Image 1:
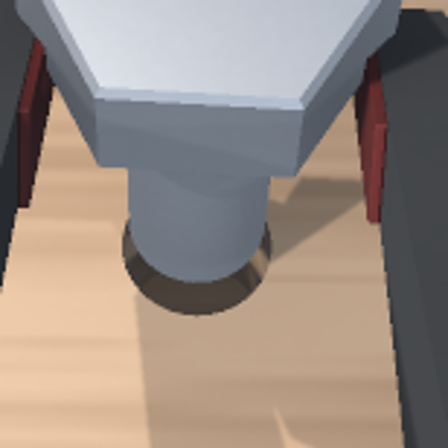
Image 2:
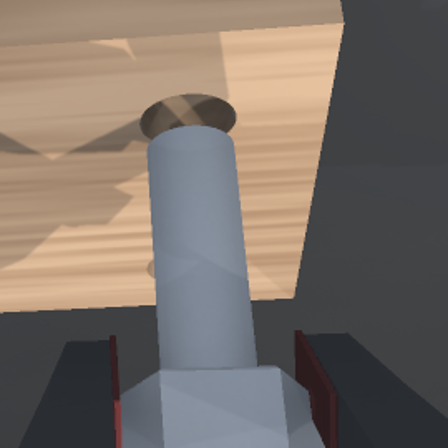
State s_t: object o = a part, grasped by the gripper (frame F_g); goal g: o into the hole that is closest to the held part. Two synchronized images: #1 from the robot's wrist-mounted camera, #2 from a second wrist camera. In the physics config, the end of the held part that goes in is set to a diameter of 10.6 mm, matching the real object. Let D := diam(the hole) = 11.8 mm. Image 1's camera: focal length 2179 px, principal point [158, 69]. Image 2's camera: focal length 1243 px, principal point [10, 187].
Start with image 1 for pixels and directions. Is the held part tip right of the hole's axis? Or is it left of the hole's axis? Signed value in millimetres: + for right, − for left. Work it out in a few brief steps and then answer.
Tip at [197, 218], hole at [196, 245]
Gap along the axis ≈ 3.6 mm
Pushed straight in, it lands at [196, 236]
Its miss has a component of 0.8 px left
Scale that way ≈ 12.7 px/mm
Offset = 0.8 / 12.7 = 0.1 mm
Answer: -0.1

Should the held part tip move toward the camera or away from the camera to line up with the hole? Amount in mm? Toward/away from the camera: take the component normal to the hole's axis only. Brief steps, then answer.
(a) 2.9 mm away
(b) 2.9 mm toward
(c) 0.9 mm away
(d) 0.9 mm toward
Image 1: tip at [197, 218], hole at [196, 245]
Image 2: tip at [190, 149], hole at [187, 121]
Let g be the gap along the axis, d the offset away from image 1's camera, and s the offset to the right in image 1
s ≈ -0.1 mm
In image 1 it looks 2.1 mm out along the axis: 0.37 g + 0.93 d = 2.1
In image 2 it looks 3.4 mm out along the axis: 0.84 g + 0.55 d - 0.05 s = 3.4
Solving: g = 3.5 mm, d = 0.9 mm
Answer: d
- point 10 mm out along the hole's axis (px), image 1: [198, 196]
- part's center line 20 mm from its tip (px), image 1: [201, 109]
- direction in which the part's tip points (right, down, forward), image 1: [0.00, 0.44, 0.90]
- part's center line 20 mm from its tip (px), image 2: [202, 298]
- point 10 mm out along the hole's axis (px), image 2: [194, 191]
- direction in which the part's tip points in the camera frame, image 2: [0.00, -0.86, 0.51]
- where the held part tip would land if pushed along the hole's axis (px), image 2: [188, 124]
